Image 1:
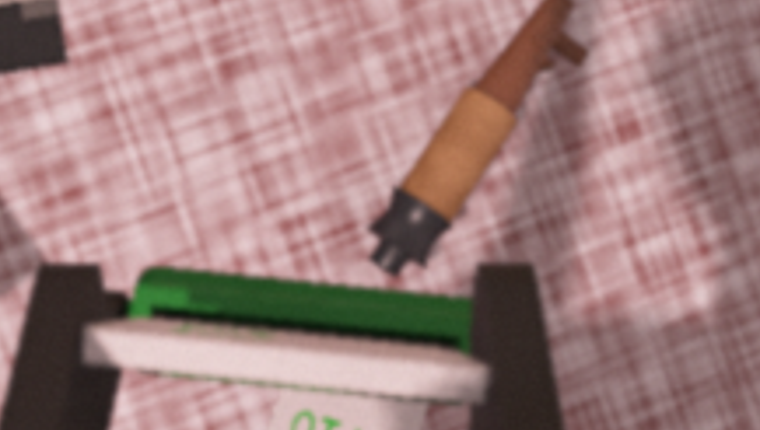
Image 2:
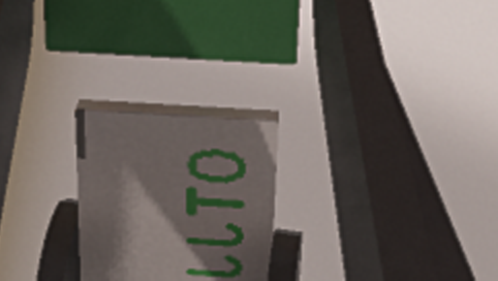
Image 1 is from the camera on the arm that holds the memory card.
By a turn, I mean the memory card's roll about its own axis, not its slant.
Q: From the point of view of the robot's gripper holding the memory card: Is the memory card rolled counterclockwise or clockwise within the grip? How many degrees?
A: 6° clockwise

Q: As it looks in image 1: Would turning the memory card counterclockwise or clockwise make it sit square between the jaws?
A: counterclockwise

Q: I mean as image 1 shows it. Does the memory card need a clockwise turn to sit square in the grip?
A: no

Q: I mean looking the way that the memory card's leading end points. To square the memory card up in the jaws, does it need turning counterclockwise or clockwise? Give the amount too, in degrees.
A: 6° counterclockwise
